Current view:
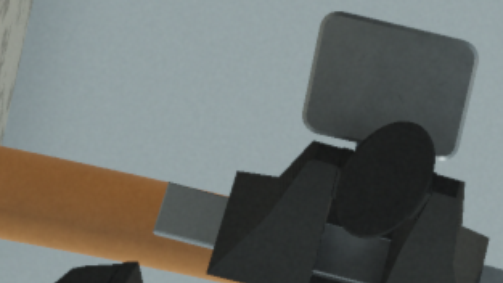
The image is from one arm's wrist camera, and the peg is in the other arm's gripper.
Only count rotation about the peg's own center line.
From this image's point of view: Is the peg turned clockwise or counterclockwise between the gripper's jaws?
clockwise
